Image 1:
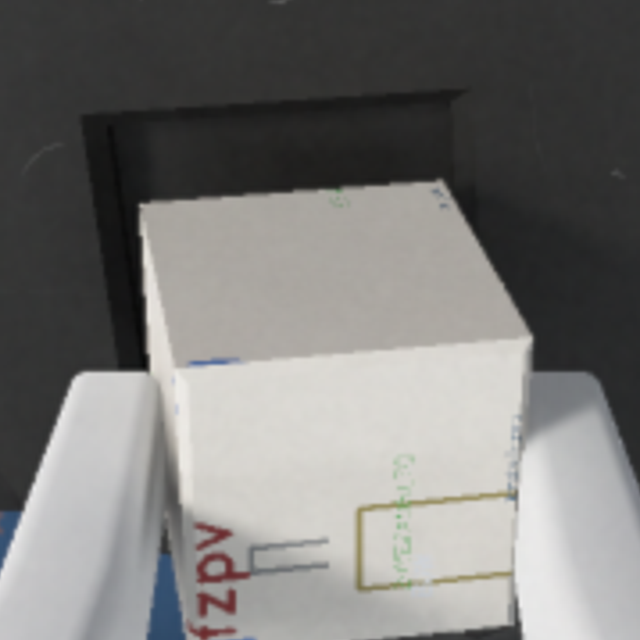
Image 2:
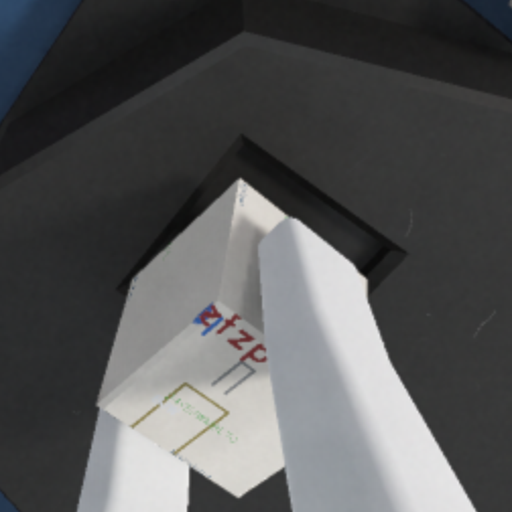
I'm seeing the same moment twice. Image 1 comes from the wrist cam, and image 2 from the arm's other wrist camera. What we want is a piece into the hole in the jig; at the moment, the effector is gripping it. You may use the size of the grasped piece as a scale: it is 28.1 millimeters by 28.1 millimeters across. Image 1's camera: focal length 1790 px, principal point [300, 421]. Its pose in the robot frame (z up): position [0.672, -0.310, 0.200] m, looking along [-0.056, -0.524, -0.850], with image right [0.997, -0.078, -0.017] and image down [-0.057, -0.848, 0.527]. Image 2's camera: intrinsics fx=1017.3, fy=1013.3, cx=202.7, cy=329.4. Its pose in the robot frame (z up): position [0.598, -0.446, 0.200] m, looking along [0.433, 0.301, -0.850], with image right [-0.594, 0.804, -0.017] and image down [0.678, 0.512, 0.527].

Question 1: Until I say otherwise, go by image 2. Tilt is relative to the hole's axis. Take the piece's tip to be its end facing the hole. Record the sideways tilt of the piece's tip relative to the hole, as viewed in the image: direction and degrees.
Right, 7°
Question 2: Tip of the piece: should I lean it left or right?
Left.
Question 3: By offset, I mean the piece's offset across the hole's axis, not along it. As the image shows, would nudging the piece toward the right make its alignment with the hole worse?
No
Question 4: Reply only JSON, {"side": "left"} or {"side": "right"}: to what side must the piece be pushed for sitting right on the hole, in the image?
{"side": "right"}
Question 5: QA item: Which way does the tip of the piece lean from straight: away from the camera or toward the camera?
The tip leans 8° toward the camera.
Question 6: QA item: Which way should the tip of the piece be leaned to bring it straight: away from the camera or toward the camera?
The tip should be leaned 8° away from the camera.
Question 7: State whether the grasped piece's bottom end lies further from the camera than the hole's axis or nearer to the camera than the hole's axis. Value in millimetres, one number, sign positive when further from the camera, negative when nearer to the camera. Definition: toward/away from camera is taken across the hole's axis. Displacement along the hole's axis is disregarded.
-2
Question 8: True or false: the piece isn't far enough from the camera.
True
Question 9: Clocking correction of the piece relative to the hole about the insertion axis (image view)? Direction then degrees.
CCW 4 deg
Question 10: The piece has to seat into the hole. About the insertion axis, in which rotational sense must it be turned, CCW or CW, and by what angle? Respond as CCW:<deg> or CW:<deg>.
CCW:4
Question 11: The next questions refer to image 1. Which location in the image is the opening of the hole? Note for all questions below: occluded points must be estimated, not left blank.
[291, 277]
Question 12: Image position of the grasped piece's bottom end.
[293, 323]
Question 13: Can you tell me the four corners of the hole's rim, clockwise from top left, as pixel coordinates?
[104, 133], [452, 109], [462, 409], [146, 427]
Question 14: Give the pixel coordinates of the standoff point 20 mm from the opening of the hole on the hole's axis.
[286, 381]
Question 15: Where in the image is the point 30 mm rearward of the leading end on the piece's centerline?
[350, 491]
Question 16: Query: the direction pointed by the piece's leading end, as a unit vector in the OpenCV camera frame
[-0.16, -0.51, 0.85]
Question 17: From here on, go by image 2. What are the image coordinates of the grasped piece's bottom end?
[248, 276]
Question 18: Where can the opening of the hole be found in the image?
[260, 272]
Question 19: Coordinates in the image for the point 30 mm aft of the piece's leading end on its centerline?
[230, 398]
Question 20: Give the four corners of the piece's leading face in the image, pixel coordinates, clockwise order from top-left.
[140, 276], [240, 182], [359, 276], [254, 358]
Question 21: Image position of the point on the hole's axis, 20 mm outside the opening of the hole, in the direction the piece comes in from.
[264, 332]
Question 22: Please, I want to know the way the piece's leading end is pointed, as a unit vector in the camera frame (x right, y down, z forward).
[0.12, -0.64, 0.76]
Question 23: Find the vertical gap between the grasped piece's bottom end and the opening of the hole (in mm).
4 mm
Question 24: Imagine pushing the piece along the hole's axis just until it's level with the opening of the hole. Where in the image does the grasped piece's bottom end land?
[247, 264]
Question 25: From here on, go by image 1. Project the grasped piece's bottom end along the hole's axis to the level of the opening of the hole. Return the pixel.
[294, 301]
